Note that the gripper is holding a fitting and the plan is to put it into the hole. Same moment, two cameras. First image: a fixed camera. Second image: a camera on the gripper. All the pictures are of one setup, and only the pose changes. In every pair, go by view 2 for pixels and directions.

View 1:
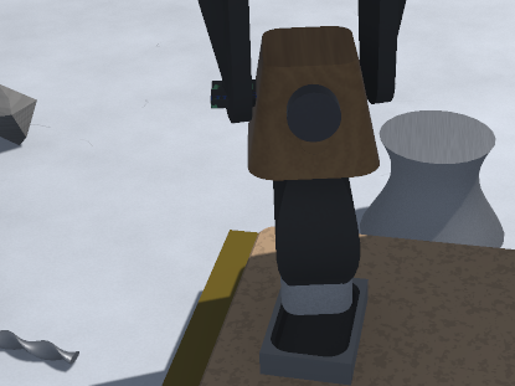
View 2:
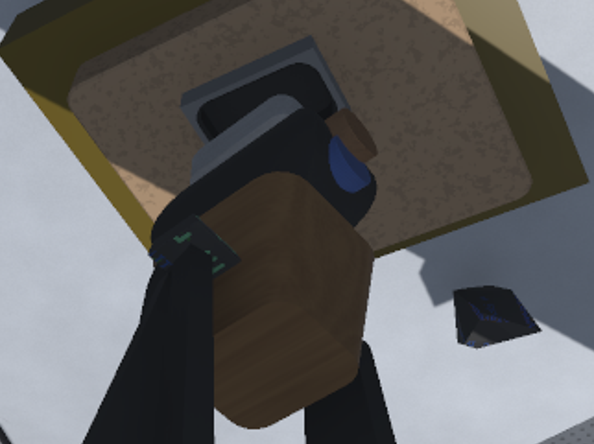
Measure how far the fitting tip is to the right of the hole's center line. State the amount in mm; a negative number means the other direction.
-2

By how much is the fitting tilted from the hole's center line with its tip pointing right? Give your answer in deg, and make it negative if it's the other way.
0

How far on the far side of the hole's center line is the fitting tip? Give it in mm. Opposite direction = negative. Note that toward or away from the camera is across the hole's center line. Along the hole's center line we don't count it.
1

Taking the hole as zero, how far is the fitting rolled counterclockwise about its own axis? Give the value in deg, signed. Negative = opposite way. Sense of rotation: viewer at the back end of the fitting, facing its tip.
13

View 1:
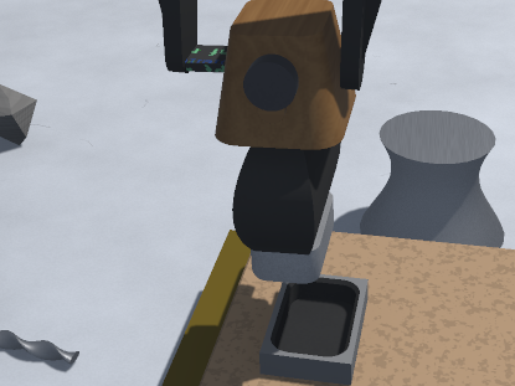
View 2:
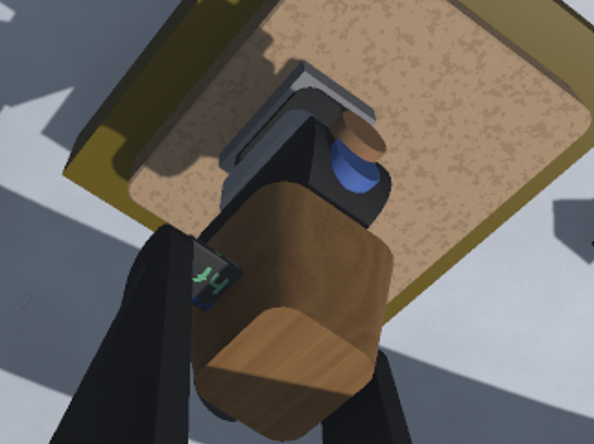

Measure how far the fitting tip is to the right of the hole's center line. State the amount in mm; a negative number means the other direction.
-3

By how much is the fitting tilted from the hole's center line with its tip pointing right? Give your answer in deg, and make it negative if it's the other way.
2

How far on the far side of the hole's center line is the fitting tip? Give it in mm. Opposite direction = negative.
-6

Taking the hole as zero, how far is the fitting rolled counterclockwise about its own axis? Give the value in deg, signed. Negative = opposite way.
0
